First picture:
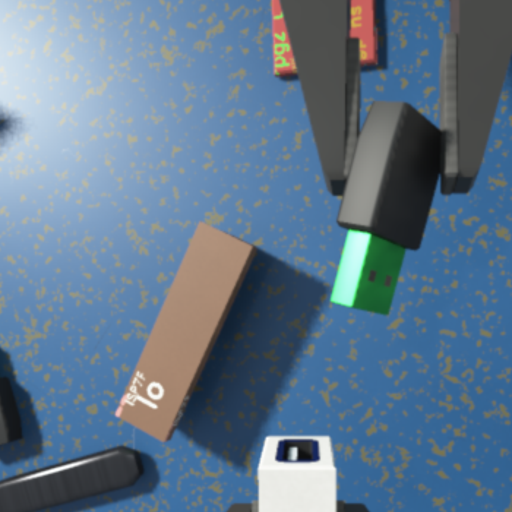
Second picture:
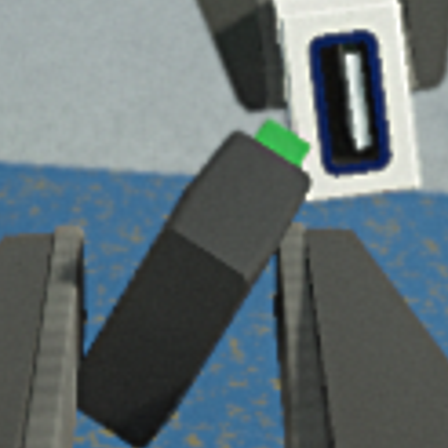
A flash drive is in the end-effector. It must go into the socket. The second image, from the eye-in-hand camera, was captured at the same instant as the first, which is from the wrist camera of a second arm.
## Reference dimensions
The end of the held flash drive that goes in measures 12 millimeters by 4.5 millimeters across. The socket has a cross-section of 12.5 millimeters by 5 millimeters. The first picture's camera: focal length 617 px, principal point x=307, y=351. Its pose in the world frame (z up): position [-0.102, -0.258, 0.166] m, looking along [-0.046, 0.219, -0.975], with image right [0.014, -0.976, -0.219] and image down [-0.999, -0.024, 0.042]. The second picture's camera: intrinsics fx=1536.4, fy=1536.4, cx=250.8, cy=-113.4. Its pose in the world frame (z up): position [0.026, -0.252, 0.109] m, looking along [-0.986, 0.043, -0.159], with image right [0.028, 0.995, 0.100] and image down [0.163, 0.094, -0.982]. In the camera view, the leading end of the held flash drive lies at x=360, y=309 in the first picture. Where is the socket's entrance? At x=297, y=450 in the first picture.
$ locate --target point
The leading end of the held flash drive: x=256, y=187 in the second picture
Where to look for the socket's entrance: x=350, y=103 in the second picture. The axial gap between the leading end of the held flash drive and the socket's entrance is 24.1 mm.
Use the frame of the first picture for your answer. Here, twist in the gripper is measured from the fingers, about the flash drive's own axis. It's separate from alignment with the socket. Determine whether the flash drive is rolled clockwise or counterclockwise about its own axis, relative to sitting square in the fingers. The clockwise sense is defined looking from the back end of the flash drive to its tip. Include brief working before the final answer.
Across its tip, its midline runs from x=349, y=306 to x=371, y=312
Square in the fingers, that would run from x=347, y=305 to x=373, y=312
So it's rolled about 30° clockwise
Answer: clockwise
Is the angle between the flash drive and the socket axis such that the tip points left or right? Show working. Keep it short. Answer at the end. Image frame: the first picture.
Tip at x=360, y=309
30 mm back along its center line: x=407, y=129
If it were straight, that would be at x=362, y=123
The difference has a component of 45.9 px right
At about 6.2 px/mm, that's 45.9 / 6.2 = 7.4 mm
Its back end leans asin(7.4 / 30) = 14° that way, so its tip points left
Answer: left
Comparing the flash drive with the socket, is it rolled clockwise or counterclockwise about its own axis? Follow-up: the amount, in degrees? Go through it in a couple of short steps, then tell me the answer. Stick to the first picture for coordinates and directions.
Across its tip, its midline runs from x=349, y=306 to x=371, y=312
Matched to the socket, that would run from x=347, y=305 to x=373, y=312
So it's rolled about 37° clockwise
Answer: clockwise, 37°
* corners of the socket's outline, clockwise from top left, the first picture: x=284, y=440, x=312, y=440, x=312, y=460, x=281, y=460
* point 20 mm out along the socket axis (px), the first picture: x=297, y=333
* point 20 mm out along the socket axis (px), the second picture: x=372, y=157
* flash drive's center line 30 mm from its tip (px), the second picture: x=161, y=330
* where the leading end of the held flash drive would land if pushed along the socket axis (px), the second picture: x=247, y=116
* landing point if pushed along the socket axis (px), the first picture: x=358, y=450
